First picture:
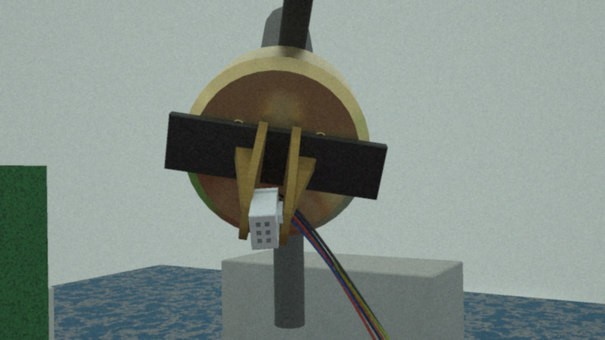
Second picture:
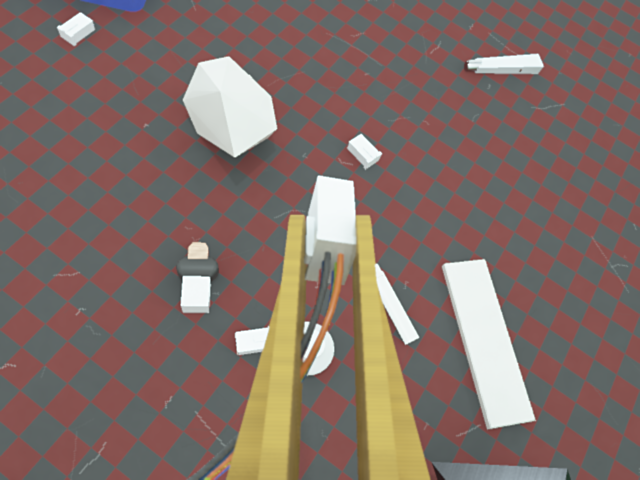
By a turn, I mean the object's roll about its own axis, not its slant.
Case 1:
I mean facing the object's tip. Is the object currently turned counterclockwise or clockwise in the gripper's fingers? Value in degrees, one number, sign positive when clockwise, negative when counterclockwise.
-12
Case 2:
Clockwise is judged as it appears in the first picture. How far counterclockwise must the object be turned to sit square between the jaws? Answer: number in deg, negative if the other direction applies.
-12
